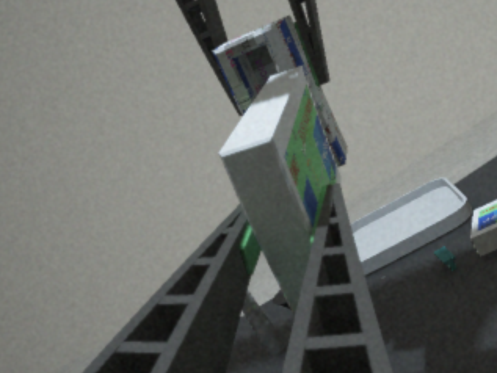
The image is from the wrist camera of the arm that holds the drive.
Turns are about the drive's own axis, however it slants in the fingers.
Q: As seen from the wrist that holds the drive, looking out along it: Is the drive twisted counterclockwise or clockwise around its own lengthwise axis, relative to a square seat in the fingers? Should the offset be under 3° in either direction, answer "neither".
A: counterclockwise
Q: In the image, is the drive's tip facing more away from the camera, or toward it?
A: away
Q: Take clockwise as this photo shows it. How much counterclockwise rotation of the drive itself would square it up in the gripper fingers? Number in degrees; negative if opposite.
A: -10
